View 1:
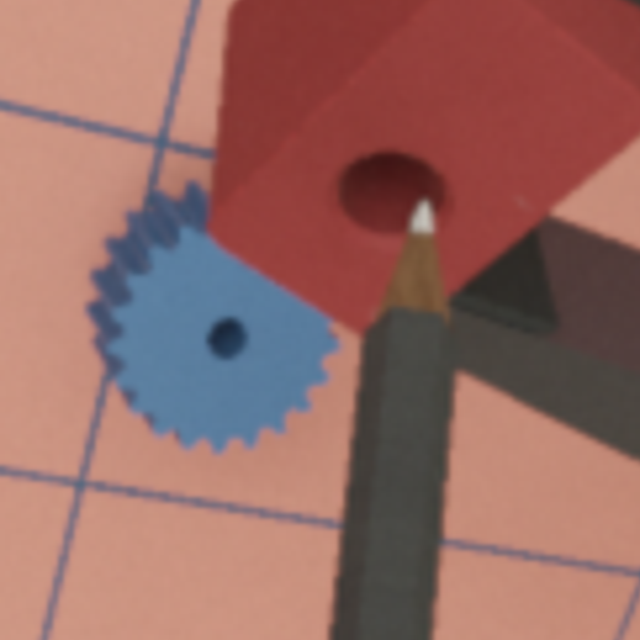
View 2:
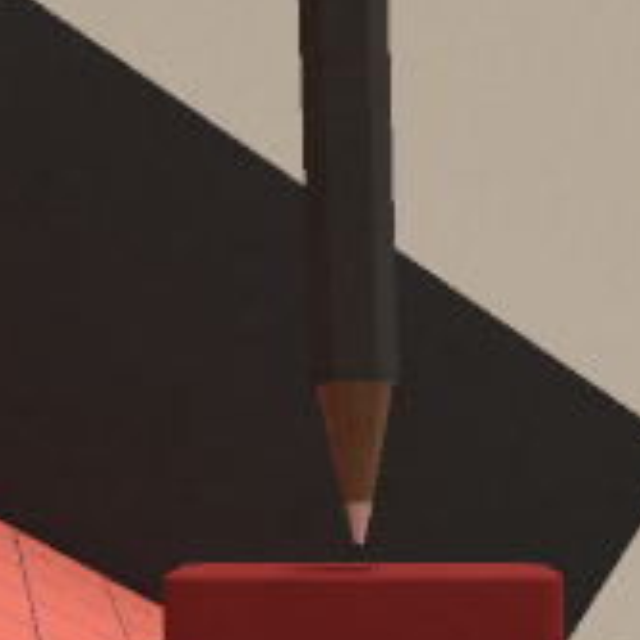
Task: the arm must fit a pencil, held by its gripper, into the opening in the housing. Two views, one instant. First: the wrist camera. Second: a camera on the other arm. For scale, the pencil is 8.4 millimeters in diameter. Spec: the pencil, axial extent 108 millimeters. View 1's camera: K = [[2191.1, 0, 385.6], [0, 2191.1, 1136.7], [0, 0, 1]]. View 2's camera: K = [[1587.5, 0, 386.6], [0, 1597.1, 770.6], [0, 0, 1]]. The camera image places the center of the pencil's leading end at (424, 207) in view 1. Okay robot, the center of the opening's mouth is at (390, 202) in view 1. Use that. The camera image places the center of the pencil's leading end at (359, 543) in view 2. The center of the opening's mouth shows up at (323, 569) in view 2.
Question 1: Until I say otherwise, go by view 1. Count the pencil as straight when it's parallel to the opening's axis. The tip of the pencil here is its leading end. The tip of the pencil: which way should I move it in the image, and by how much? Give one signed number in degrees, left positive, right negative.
3°
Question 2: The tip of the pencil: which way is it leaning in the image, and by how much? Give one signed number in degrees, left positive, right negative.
-3°
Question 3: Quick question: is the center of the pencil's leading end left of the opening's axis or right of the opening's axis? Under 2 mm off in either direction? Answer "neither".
right
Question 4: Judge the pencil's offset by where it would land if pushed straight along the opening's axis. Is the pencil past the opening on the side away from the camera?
No
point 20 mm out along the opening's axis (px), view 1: (381, 380)
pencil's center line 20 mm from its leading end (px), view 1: (406, 387)
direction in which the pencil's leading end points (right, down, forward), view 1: [0.08, -0.92, 0.39]
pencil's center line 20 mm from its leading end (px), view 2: (353, 329)
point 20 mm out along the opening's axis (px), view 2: (322, 357)
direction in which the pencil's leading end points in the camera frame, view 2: [0.03, 0.99, 0.15]
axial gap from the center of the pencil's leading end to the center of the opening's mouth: 2.6 mm
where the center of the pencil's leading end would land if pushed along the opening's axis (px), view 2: (359, 570)
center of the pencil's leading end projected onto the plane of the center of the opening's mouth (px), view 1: (425, 185)
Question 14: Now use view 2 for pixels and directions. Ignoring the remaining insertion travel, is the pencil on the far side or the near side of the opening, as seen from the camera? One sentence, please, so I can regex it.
It is on the near side.
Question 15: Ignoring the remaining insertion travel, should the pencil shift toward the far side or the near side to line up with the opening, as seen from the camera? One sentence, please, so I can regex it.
It should shift toward the far side.
